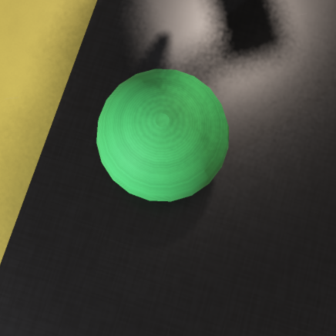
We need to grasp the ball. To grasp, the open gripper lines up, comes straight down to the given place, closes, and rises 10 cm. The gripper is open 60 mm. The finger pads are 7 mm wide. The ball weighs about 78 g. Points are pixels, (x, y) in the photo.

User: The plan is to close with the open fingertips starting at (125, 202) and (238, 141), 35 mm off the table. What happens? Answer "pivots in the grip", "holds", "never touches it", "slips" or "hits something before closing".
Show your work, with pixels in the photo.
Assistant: Way in: clear.
The fingers overlap it by 22 mm from their tips.
They meet a corner or a slope.
That's too steep for friction to hold.
Answer: slips
